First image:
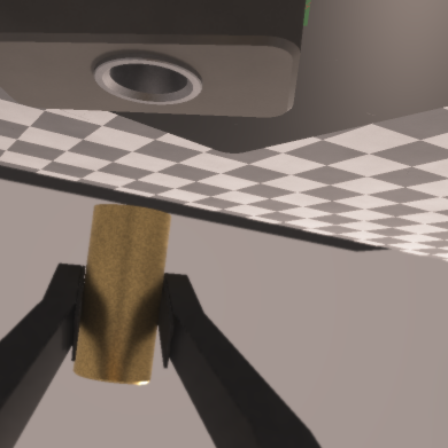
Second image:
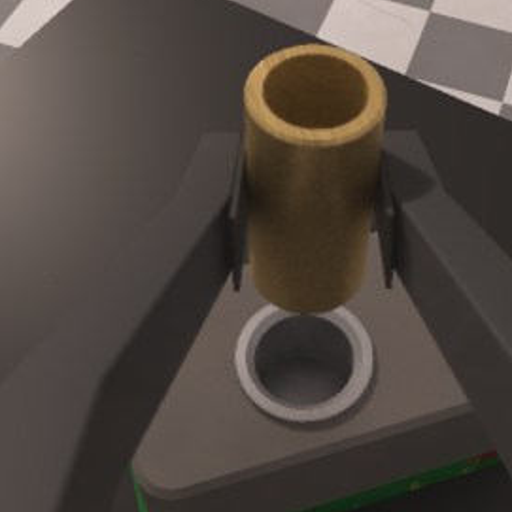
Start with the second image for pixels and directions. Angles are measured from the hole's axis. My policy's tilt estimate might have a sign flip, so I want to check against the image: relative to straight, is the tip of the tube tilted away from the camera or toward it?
The tip is tilted toward the camera.
